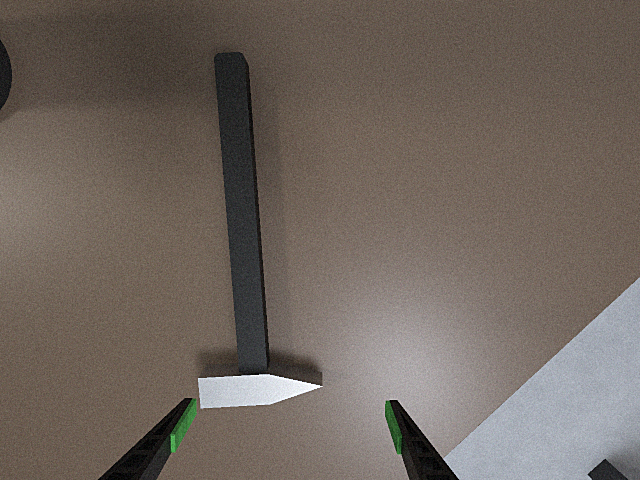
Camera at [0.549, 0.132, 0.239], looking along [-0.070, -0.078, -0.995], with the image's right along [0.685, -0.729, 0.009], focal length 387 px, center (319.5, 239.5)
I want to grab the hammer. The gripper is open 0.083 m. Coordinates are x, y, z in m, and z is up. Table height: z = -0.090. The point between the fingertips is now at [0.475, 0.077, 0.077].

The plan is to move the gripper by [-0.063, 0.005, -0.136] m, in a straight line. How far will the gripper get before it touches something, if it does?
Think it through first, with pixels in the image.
Path of the gripper's tip: [291, 406] to [244, 366]
Height above the table: 0.167 m to 0.030 m
Nothing is in the way.
Answer: All the way

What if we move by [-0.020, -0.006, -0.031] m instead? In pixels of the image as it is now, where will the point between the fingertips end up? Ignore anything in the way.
[276, 408]

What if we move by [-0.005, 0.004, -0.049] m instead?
[286, 362]

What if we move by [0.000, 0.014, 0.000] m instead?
[267, 386]

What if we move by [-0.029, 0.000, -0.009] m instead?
[249, 440]
